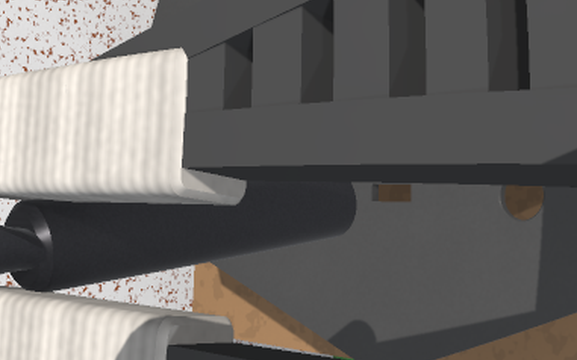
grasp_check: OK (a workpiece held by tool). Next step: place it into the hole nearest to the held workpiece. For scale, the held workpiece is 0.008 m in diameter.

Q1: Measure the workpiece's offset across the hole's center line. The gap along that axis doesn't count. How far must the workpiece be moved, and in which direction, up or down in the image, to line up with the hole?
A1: 3.7 mm up
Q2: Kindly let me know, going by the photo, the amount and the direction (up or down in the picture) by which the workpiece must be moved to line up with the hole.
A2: Up, 3.7 mm
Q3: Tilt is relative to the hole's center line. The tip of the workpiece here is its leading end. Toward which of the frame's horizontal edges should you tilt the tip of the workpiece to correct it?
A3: Toward the bottom edge
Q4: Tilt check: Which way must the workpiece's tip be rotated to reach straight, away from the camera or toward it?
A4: The tip must be rotated 7° away from the camera.
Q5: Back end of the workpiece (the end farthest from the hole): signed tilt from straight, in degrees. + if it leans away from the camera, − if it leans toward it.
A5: 7°
